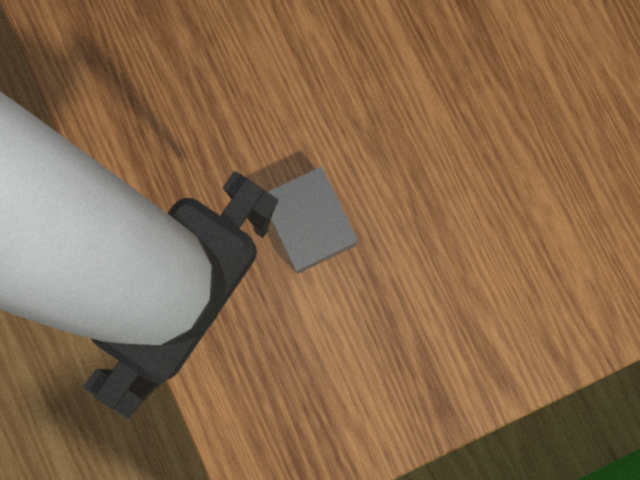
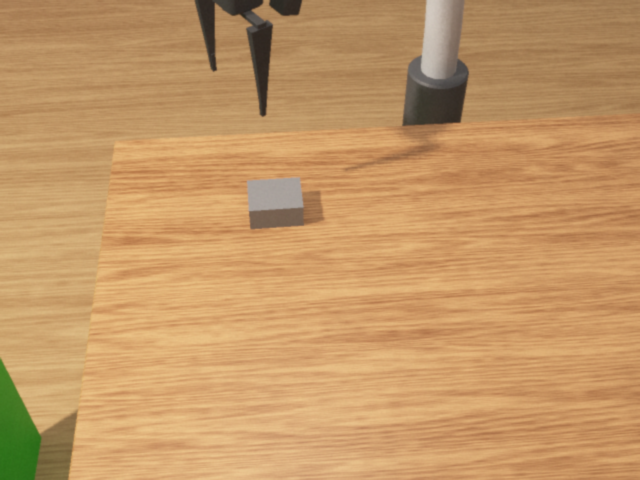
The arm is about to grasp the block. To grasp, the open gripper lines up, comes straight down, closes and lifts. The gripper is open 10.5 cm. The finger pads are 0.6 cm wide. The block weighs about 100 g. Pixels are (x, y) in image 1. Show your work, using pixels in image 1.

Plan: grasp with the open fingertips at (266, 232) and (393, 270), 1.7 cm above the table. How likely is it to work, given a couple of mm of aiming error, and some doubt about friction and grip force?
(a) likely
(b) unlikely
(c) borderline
Way in: clear.
The fingers overlap it by 1.5 cm from their tips.
They meet a corner or a slope.
That's too steep for friction to hold.
Answer: b
